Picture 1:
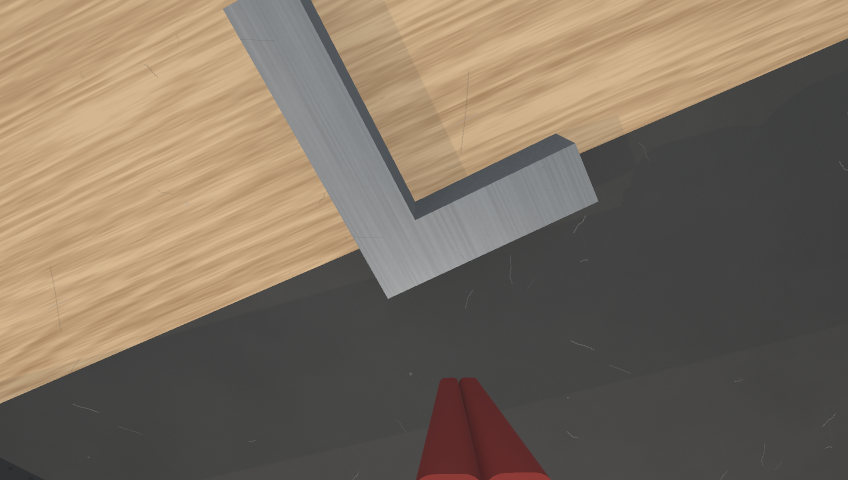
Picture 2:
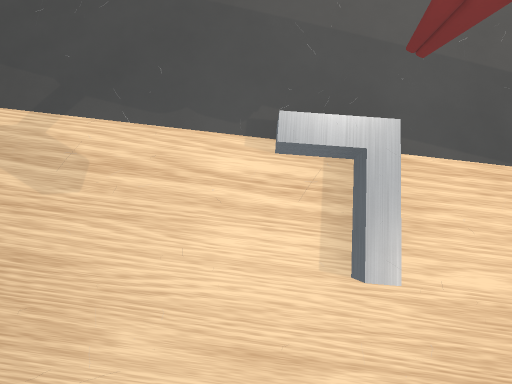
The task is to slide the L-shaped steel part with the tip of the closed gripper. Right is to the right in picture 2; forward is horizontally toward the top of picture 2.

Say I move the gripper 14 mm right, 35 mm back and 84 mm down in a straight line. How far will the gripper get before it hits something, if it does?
About 58 mm
